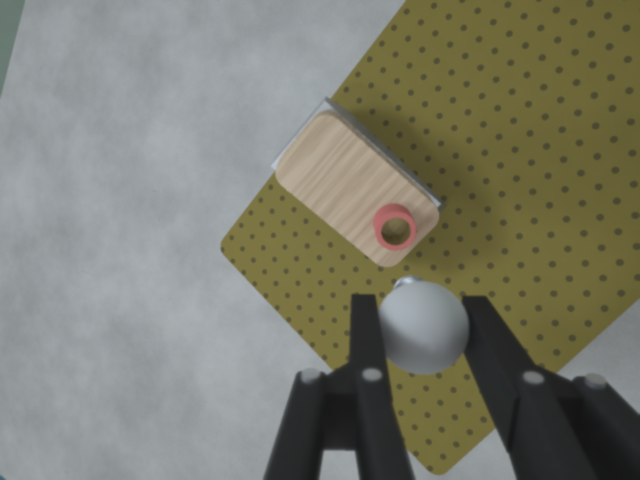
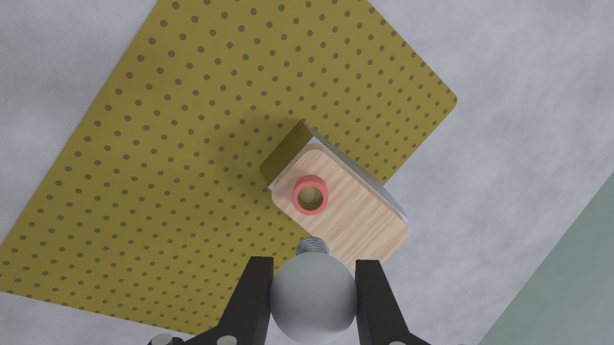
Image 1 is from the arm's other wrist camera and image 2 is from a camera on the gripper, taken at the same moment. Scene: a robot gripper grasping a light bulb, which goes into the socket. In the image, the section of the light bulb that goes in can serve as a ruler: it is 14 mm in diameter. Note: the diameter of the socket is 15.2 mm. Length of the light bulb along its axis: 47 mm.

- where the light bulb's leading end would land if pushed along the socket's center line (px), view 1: [391, 231]
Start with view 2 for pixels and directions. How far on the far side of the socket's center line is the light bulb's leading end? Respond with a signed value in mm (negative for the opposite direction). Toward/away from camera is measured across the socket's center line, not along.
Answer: 0
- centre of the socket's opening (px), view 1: [396, 231]
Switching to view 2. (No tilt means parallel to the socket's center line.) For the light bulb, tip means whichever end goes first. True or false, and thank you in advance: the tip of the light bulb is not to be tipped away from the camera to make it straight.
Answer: False
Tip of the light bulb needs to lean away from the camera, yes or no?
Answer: Yes
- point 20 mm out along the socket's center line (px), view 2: [309, 209]
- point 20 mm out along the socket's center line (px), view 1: [400, 245]
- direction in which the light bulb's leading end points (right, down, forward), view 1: [0.06, -0.28, 0.96]
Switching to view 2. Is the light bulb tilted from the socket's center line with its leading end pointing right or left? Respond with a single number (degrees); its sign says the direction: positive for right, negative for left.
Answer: -2
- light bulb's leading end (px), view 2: [312, 250]
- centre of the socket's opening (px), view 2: [310, 198]
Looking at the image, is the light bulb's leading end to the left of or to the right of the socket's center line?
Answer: right
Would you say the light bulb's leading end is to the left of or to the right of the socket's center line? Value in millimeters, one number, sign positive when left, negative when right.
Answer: -2
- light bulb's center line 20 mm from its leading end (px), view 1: [417, 312]
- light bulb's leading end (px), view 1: [410, 291]
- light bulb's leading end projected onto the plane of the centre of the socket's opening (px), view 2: [314, 199]
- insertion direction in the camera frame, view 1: [0.02, -0.35, 0.94]
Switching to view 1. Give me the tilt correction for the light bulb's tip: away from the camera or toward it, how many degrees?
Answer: Toward the camera, 5°
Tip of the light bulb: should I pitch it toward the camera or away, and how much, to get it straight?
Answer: Toward, 5°
